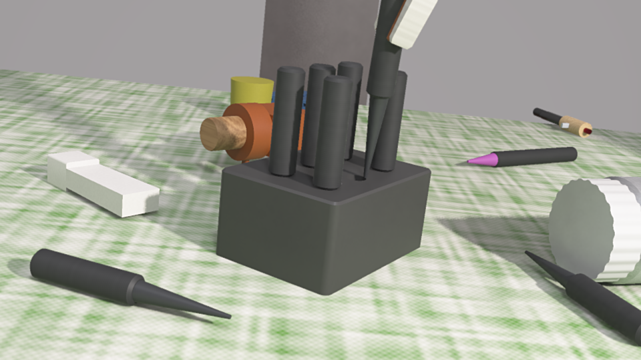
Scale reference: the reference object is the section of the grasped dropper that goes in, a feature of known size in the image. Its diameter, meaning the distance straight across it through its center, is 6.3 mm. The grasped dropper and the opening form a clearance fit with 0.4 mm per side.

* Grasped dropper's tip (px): x=365, y=177
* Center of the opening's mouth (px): x=355, y=177
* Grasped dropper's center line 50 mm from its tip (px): x=390, y=31
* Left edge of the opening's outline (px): x=345, y=176
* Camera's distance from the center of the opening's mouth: 25.6 cm
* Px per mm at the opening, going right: 3.0
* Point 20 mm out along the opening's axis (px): x=362, y=119

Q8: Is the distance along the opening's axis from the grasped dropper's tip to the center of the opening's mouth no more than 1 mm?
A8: Yes
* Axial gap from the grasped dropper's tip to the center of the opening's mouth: 0 mm
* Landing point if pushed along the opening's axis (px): x=365, y=177
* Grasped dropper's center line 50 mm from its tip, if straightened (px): x=384, y=27

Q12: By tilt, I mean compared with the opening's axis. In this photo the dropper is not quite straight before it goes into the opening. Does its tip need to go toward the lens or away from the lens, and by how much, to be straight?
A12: Toward the lens, 7°

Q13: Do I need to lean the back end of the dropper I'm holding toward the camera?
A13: No.

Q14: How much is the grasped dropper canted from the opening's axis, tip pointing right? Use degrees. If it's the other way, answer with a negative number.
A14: -2

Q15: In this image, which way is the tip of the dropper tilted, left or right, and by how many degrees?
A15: Left, 2 degrees

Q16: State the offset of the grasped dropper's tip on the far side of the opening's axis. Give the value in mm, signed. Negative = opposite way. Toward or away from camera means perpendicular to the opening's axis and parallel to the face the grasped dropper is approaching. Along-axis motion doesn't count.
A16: +1
